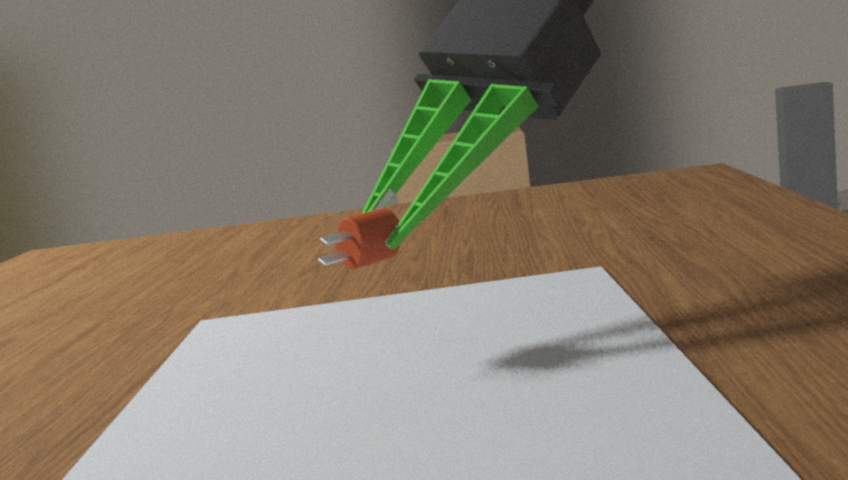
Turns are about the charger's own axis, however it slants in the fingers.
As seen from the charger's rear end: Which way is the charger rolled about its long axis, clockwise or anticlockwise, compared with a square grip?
Anticlockwise
